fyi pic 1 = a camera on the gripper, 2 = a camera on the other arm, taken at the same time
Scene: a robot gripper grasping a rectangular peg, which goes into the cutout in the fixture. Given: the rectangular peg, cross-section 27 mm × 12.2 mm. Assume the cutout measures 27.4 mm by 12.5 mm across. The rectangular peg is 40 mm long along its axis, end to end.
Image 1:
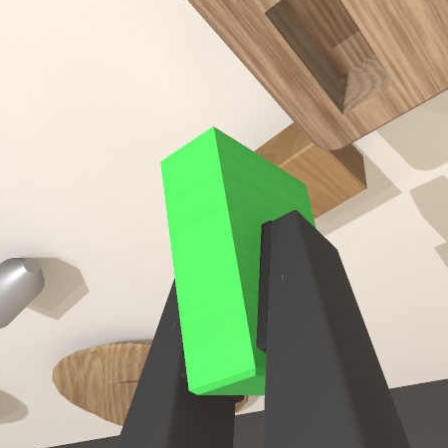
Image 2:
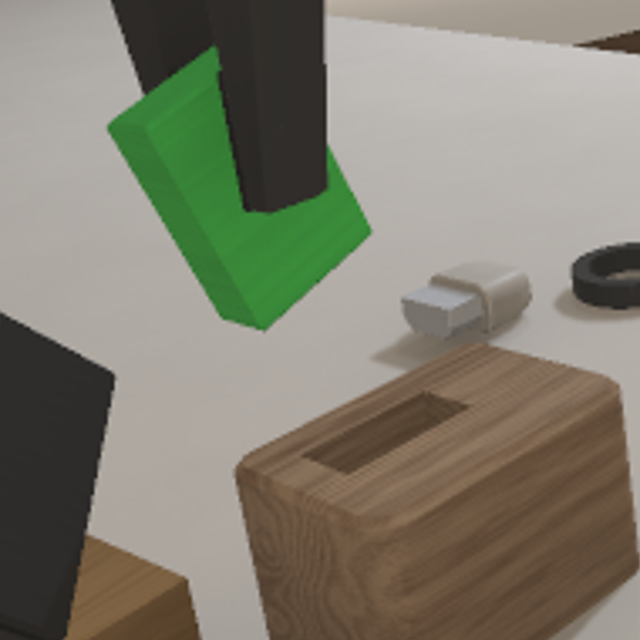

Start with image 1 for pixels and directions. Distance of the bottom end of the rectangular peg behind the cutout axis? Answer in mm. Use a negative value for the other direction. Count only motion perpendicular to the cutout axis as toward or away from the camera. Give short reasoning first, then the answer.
Image 1: leading end at (238, 170), cutout at (333, 50)
Image 2: leading end at (299, 278), cutout at (387, 430)
Let g be the gap along the axis, d the offset away from image 1's camera, and s the offset to the right in image 1
s ≈ -17.9 mm
In image 1 it looks 17.7 mm out along the axis: 0.5 g + 0.86 d + 0.14 s = 17.7
In image 2 it looks 28.1 mm out along the axis: 0.9 g - 0.43 s = 28.1
Solving: g = 22.7 mm, d = 10.3 mm
Final answer: 10.3

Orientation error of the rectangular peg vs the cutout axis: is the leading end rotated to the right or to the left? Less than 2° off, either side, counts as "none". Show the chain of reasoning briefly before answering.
Leading end at (238, 170)
20 mm back along its center line: (256, 269)
If it were straight, that would be at (231, 254)
The difference has a component of 23.2 px to the right
At about 6.03 px/mm, that's 23.2 / 6.03 = 3.8 mm
Its rear end leans asin(3.8 / 20) = 11° that way, so its leading end points to the left
Final answer: left

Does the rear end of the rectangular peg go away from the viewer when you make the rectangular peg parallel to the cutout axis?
no

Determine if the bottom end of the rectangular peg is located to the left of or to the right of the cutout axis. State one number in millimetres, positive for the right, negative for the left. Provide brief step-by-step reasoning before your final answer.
Leading end at (238, 170), cutout at (333, 50)
Gap along the axis ≈ 22.7 mm
Pushed straight in, it lands at (244, 97)
Its miss has a component of 88.3 px to the left
Scale that way ≈ 4.94 px/mm
Offset = 88.3 / 4.94 = 17.9 mm
Final answer: -17.9

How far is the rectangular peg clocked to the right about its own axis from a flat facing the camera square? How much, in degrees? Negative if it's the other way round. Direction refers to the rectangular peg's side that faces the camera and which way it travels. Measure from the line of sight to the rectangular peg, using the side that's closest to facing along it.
-34
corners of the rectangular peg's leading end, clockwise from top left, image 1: (166, 157), (212, 126), (299, 181), (258, 203)
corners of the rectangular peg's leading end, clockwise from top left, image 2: (229, 320), (330, 230), (368, 237), (265, 330)
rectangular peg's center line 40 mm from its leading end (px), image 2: (189, 80)
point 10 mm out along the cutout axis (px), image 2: (378, 374)
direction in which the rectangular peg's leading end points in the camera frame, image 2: [0.36, 0.79, 0.49]
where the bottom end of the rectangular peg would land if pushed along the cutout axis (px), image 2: (322, 398)
